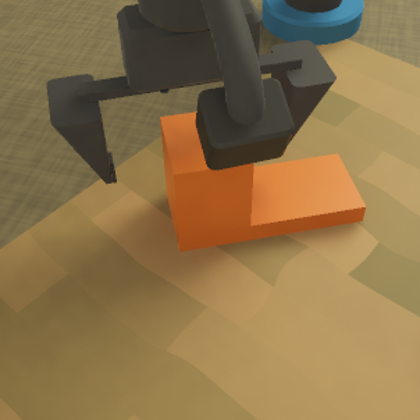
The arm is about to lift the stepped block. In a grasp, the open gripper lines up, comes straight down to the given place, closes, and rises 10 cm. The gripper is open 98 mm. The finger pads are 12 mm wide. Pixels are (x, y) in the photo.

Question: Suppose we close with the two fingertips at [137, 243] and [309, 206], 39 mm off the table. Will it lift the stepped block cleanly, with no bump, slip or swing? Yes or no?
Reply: No
